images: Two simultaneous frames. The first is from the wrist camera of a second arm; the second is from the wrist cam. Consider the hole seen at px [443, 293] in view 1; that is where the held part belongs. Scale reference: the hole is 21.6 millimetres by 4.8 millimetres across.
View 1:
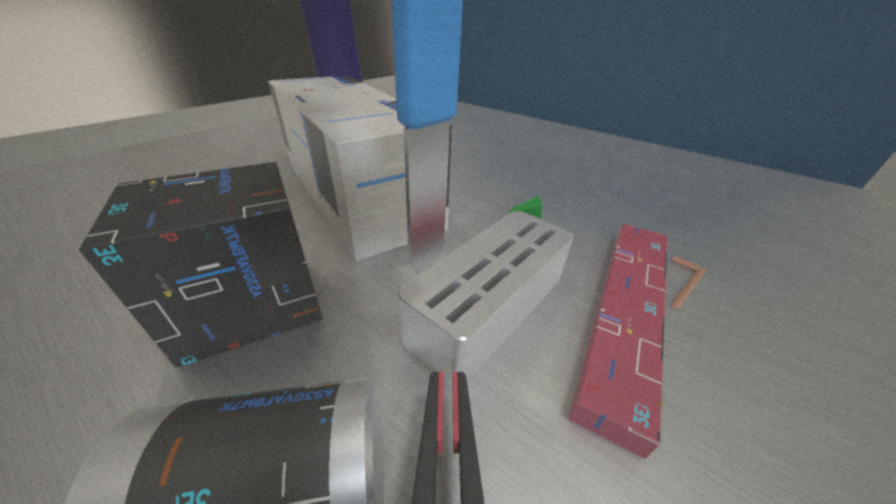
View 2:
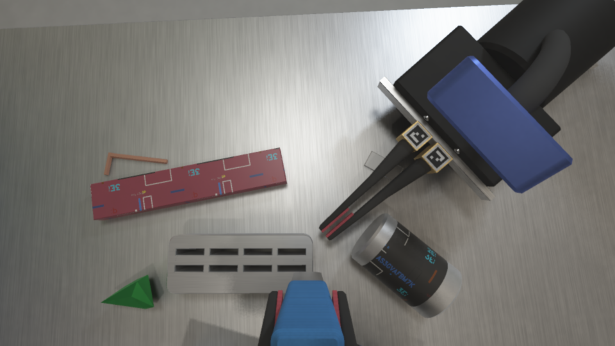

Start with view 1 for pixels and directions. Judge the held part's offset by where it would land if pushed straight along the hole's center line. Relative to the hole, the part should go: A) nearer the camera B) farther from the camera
B
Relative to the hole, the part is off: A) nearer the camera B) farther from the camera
A
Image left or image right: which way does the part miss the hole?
Image left
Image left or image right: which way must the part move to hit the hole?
Image right
